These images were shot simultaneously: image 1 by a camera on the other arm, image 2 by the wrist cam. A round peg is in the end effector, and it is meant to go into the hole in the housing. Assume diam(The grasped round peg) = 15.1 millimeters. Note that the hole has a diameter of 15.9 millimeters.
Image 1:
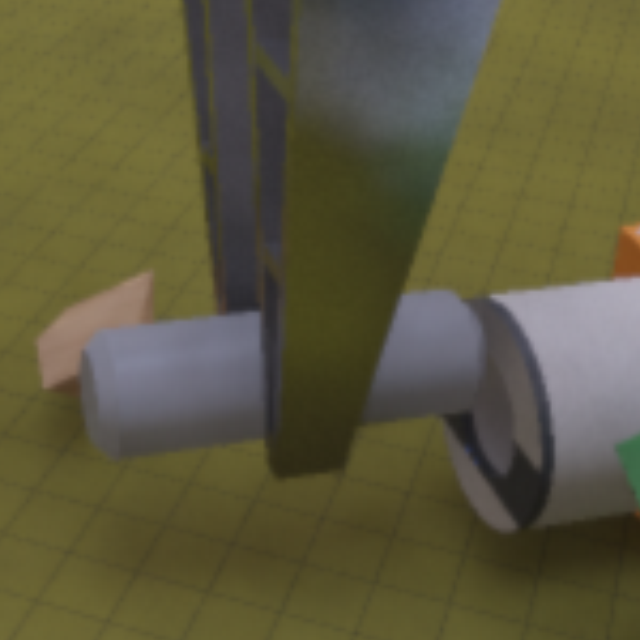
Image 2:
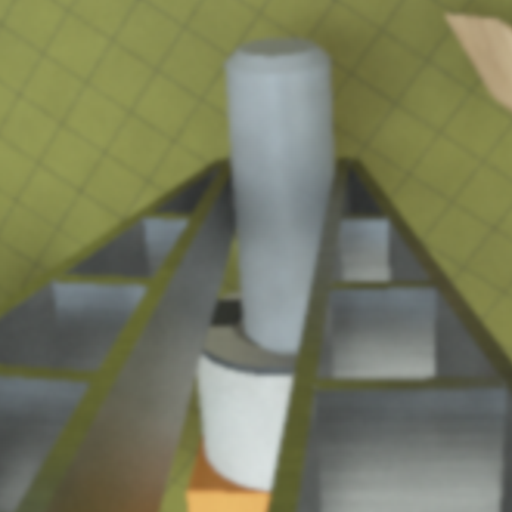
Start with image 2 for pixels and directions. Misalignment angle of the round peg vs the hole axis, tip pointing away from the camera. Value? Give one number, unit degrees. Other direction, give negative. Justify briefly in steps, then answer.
If it were straight, the round peg would be seen about 61° from end-on
It's seen about 60° from end-on
Its rear end leans 61 - 60 = 1° nearer to the camera, so its tip points further from the camera
Answer: 1

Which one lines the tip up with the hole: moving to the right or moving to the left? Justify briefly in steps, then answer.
Tip at (293, 335), hole at (279, 323)
Gap along the axis ≈ 2.1 mm
Pushed straight in, it lands at (293, 346)
Its miss has a component of 13.1 px to the right
Scale that way ≈ 6.13 px/mm
Offset = 13.1 / 6.13 = 2.1 mm
Answer: Left

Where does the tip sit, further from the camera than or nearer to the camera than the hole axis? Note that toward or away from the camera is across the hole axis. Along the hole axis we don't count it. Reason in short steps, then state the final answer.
Image 2: tip at (293, 335), hole at (279, 323)
Image 1: tip at (466, 348), hole at (485, 413)
Let g be the gap along the axis, d the offset away from image 2's camera, and s the offset to the right in image 2
s ≈ 2.1 mm
In image 2 it looks -2.1 mm out along the axis: 0.88 g + 0.48 d = -2.1
In image 1 it looks -8.1 mm across the axis (down is positive): 0.85 d - 0.53 s = -8.1
Solving: g = 2.1 mm, d = -8.2 mm
Answer: Nearer
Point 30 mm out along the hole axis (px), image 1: (254, 446)
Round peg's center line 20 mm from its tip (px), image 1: (313, 368)
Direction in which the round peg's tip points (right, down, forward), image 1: [0.97, -0.09, 0.24]
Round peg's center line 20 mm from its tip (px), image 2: (286, 222)
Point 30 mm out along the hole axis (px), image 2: (270, 155)
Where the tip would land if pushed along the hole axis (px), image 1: (482, 346)

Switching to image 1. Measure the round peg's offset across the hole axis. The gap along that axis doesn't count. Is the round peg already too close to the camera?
Yes

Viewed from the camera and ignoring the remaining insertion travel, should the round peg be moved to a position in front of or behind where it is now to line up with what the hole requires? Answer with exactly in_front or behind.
behind

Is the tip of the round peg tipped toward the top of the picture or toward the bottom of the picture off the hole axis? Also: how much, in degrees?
0°
